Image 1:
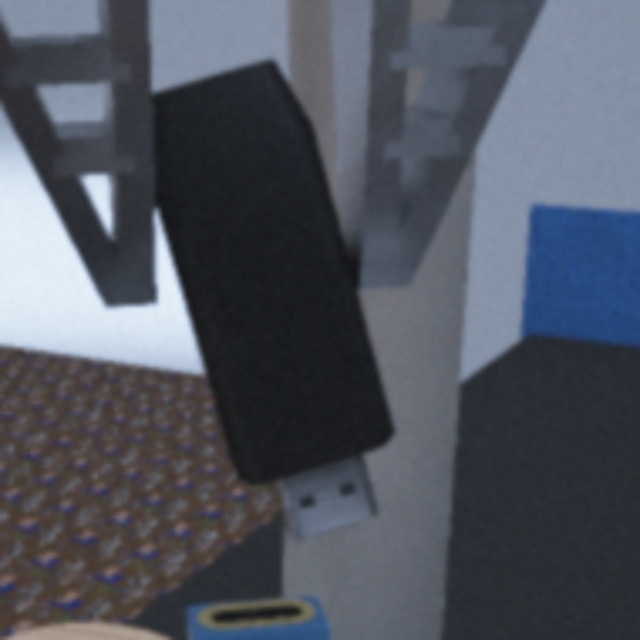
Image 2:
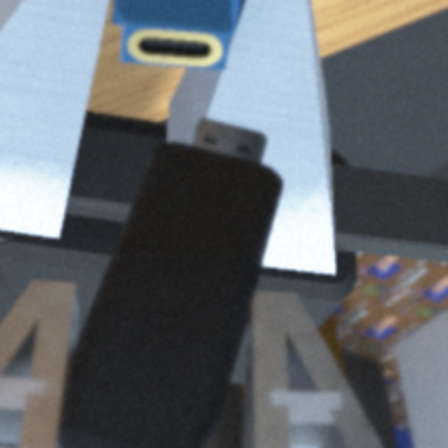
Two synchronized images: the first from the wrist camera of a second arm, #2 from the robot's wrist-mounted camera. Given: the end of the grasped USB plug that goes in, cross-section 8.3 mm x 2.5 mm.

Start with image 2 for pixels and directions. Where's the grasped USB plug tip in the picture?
[231, 130]
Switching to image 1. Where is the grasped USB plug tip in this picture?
[334, 525]
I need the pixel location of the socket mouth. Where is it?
[256, 614]
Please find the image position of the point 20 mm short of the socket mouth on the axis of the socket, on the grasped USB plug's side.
[247, 401]
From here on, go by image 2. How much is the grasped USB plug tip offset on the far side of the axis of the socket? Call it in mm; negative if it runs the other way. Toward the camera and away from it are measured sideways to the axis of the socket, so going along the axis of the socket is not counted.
3.9
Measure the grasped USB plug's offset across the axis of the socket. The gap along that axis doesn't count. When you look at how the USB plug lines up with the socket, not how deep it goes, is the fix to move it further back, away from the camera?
No
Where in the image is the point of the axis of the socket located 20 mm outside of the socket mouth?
[169, 181]
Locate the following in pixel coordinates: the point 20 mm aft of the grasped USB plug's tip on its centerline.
[184, 274]
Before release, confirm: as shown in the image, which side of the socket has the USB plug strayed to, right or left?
Right
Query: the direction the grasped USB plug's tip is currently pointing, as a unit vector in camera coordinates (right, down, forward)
[0.31, -0.65, 0.69]
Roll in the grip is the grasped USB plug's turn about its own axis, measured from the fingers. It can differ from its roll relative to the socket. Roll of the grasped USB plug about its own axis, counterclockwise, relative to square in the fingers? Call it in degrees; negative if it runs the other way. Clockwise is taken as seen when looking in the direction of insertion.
-3.0
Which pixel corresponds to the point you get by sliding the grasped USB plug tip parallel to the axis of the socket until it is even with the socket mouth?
[230, 73]
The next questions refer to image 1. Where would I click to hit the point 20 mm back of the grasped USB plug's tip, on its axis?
[274, 311]
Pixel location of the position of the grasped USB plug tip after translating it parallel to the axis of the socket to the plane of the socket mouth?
[337, 623]
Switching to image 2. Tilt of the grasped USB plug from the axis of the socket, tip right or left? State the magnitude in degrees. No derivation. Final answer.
right, 13.5°
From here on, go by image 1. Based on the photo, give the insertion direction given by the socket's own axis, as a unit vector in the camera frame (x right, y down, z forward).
[0.04, 0.99, 0.15]
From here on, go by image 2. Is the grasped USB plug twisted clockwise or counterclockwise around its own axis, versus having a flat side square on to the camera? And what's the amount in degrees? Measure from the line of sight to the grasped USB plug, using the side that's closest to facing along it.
counterclockwise, 5.0°
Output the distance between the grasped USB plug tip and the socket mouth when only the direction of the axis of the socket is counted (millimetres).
9.2 mm
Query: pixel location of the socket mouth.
[174, 47]
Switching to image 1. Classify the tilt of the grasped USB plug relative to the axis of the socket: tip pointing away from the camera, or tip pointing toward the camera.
away
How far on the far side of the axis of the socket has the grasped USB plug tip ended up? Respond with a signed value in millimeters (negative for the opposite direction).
-2.2
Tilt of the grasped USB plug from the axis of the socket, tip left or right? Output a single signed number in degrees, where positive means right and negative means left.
13.3
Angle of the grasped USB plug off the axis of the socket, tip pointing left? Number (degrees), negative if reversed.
-13.3
